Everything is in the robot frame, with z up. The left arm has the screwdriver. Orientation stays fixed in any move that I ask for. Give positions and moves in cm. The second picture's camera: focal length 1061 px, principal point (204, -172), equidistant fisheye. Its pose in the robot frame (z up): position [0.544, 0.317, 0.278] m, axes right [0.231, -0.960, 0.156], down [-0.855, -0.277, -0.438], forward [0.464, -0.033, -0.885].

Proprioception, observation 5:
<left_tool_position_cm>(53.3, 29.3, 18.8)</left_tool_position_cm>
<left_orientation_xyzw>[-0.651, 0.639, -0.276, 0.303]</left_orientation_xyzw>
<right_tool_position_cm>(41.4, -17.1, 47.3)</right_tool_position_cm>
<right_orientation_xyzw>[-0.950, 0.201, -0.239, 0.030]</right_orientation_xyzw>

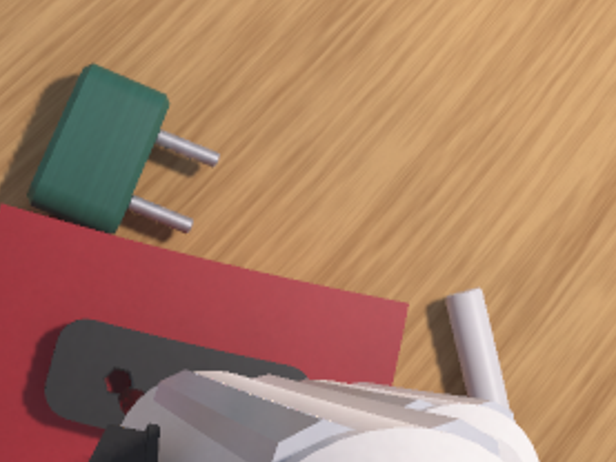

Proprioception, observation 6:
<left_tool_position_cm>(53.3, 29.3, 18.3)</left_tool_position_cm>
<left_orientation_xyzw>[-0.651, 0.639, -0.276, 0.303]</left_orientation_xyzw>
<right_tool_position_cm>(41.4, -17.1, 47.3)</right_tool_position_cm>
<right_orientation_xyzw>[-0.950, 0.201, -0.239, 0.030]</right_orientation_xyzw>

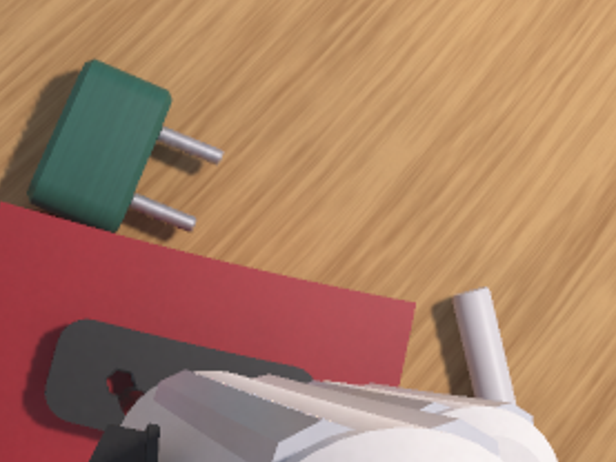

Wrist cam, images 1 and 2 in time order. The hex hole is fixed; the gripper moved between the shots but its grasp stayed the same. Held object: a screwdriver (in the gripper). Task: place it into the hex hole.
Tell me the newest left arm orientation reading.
[-0.651, 0.639, -0.276, 0.303]
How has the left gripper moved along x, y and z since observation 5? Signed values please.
(0.0, 0.0, -0.5)
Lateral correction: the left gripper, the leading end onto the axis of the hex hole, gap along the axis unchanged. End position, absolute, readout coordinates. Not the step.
(53.4, 29.2, 18.3)
